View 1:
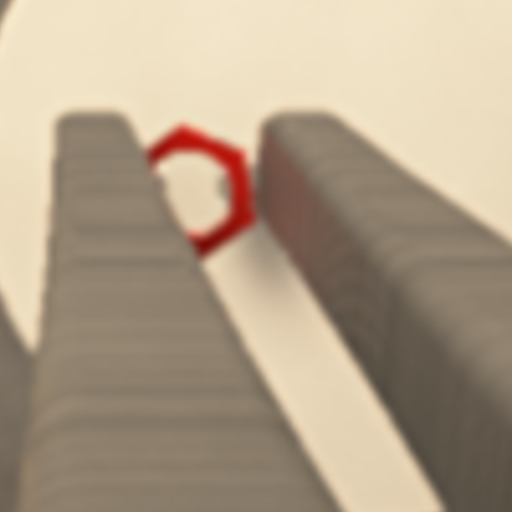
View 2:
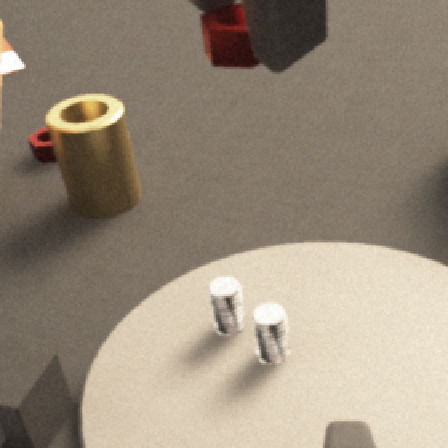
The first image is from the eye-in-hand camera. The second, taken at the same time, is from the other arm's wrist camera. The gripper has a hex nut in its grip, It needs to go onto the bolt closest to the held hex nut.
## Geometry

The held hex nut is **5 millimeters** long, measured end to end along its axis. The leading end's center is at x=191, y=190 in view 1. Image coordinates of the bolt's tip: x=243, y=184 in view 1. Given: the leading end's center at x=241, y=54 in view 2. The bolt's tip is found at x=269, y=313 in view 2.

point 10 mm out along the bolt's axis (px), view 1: x=242, y=190
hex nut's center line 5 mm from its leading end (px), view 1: x=188, y=194
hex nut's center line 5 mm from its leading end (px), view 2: x=238, y=17
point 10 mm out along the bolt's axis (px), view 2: x=264, y=266
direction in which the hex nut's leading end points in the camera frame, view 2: [0.07, 0.71, 0.70]
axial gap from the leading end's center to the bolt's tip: 44 mm
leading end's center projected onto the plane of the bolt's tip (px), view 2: x=266, y=298
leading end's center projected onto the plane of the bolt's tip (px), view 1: x=211, y=164

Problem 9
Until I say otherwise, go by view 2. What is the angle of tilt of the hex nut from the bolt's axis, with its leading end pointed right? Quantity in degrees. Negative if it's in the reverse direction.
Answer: -0.5

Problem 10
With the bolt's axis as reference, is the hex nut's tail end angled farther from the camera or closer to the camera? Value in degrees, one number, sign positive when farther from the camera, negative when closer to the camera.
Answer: 0.1

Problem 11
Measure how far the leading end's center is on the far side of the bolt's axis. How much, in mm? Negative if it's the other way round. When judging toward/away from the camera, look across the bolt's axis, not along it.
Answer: 4

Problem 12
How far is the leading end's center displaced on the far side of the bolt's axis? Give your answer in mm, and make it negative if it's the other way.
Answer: 4

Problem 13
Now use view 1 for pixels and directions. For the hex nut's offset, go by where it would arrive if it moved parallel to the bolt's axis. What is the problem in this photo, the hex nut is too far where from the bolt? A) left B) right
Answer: A

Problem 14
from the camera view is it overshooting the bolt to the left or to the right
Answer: to the left

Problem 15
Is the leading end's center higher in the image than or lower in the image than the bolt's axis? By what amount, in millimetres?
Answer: 2 mm higher

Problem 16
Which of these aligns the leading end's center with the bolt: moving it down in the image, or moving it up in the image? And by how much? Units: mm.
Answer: 2 mm down
